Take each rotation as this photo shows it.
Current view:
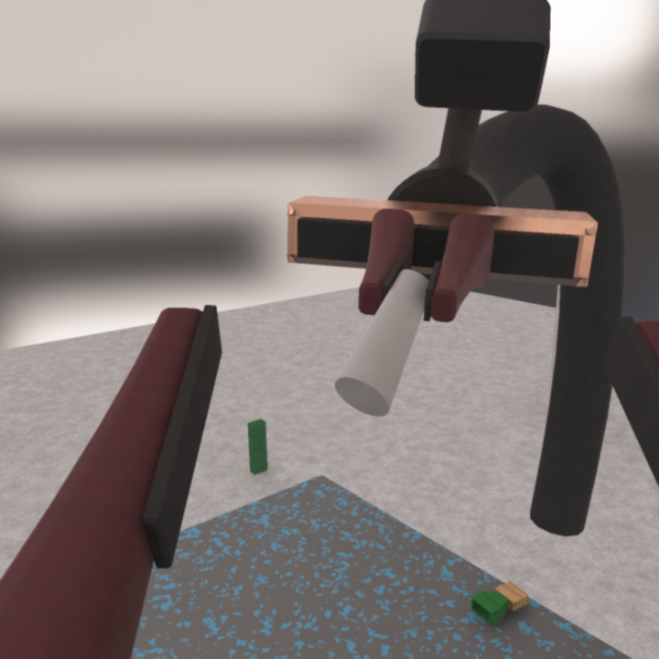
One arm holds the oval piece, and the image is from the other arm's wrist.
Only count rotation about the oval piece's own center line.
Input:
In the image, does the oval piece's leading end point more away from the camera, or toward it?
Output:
toward
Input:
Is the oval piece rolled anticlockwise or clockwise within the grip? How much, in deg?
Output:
clockwise, 26°
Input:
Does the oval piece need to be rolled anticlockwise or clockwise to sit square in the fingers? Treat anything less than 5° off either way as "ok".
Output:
anticlockwise
